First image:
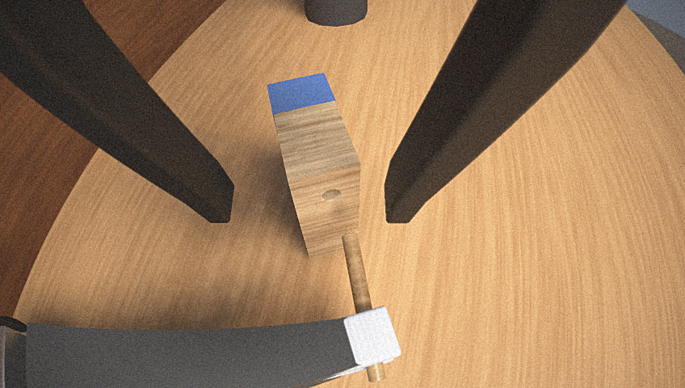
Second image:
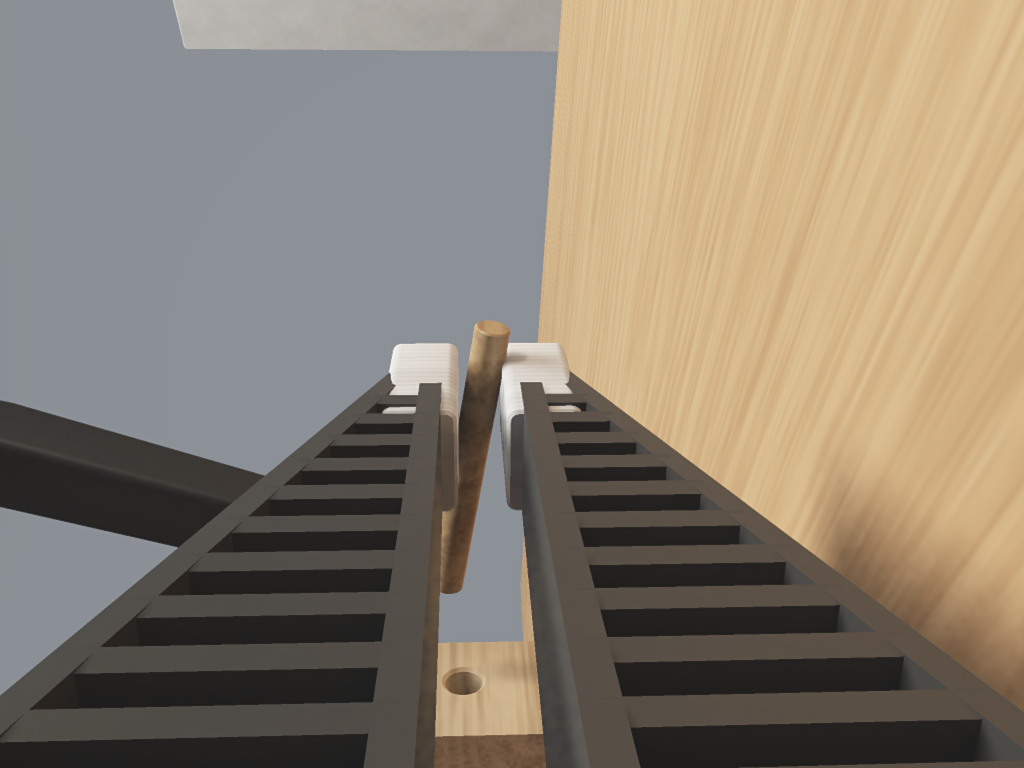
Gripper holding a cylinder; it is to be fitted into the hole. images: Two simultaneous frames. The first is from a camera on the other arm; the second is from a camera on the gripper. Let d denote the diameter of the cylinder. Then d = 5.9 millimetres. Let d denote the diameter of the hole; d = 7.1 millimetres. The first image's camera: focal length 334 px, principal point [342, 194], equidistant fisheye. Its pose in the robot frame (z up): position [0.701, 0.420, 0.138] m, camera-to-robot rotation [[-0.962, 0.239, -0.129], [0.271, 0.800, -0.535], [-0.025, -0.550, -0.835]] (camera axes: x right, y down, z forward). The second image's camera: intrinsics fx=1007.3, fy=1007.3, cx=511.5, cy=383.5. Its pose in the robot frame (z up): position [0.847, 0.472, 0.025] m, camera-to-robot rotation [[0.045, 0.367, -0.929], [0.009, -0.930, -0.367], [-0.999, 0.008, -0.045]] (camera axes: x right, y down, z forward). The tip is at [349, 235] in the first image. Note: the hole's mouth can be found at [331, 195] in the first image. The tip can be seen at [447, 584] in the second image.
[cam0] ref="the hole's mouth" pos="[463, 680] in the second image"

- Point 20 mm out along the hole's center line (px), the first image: [344, 238]
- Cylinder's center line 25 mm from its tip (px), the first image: [362, 302]
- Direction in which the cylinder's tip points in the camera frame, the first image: [-0.17, -0.90, 0.41]
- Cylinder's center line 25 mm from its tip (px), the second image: [467, 471]
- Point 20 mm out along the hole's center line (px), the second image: [462, 591]
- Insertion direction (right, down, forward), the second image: [-0.01, 0.93, 0.37]
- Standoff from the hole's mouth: 20 mm
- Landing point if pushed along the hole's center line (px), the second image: [448, 675]
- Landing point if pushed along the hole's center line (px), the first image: [334, 190]
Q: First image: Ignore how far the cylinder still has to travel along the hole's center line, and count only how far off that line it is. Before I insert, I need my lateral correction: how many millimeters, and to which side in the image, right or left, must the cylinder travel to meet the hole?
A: 2 mm, left
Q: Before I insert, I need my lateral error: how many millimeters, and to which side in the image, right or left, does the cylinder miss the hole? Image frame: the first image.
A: 2 mm, right
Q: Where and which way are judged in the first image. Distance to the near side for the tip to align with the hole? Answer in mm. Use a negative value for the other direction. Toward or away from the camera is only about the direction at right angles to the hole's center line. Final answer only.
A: -3
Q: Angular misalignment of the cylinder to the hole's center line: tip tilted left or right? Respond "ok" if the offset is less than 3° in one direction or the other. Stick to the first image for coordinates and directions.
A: Right
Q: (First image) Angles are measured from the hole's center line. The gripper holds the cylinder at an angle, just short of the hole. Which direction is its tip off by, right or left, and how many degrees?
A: Right, 6.8 degrees
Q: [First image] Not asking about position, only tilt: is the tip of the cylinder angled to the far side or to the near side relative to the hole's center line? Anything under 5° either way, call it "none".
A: Near side
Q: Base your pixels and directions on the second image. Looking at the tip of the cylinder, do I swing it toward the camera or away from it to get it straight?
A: Toward
